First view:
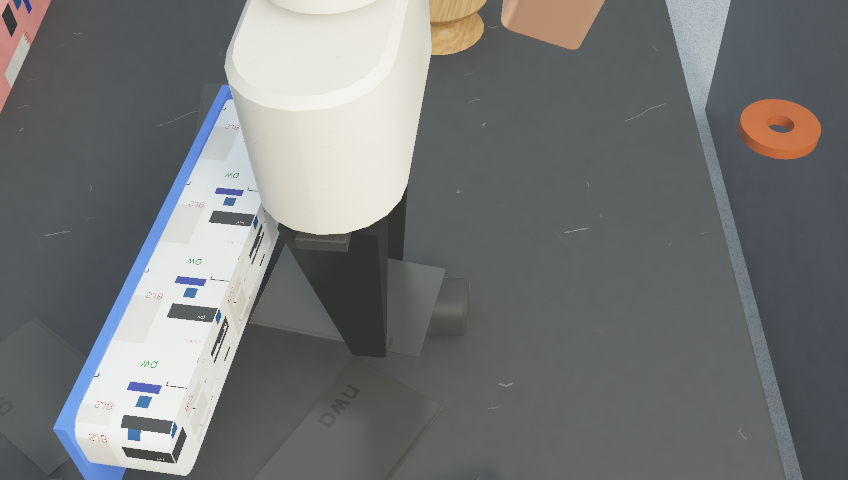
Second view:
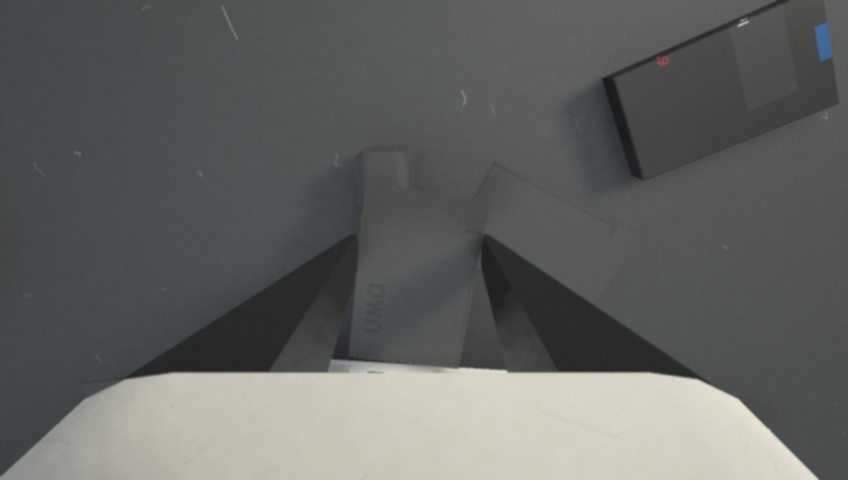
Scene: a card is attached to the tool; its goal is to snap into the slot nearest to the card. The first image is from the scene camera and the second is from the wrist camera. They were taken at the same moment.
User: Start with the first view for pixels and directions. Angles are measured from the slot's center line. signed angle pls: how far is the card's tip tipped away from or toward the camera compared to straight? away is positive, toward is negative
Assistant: +3°
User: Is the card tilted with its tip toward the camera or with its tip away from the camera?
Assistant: It's tilted 3° with its tip away from the camera.
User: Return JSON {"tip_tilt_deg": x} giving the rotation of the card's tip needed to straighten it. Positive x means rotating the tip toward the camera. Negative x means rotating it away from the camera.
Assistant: {"tip_tilt_deg": 3}
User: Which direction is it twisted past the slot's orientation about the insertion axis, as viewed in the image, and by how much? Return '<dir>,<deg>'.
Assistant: counterclockwise,2
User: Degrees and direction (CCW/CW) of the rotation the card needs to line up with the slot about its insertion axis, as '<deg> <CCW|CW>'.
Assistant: 2 CW
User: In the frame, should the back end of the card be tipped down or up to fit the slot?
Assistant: up
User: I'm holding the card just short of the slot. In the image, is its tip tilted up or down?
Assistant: Up
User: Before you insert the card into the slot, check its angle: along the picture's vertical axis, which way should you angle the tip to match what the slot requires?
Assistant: Down
